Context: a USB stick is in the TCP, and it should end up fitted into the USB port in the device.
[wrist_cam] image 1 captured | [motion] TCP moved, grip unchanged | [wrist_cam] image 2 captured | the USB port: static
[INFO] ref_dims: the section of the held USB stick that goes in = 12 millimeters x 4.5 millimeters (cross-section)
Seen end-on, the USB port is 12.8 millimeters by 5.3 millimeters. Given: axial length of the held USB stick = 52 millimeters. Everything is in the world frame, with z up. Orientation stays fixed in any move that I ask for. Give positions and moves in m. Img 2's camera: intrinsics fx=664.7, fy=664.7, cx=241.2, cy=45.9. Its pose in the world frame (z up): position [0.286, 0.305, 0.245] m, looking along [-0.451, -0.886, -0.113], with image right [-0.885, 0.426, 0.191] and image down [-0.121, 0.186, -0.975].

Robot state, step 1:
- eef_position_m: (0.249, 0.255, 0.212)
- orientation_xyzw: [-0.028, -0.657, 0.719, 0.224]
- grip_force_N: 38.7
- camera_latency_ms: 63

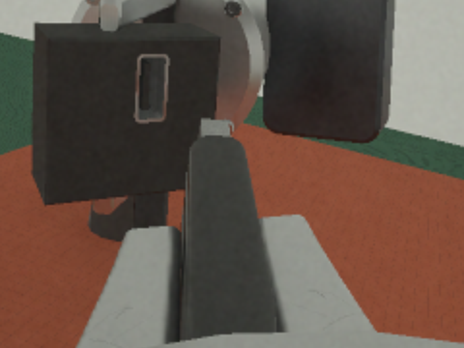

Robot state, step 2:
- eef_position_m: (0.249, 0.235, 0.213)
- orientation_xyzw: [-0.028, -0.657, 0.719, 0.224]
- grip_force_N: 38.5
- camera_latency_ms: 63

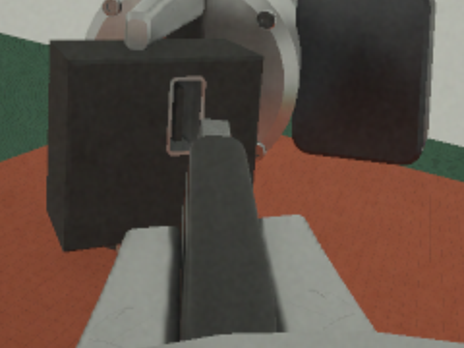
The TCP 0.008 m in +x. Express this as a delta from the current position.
(0.008, 0.000, 0.000)
